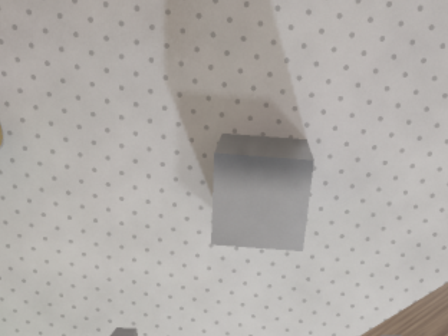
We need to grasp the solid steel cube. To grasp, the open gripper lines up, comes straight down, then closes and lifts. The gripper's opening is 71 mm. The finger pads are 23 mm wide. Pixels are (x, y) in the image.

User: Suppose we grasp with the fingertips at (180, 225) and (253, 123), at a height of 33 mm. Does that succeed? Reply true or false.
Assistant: false
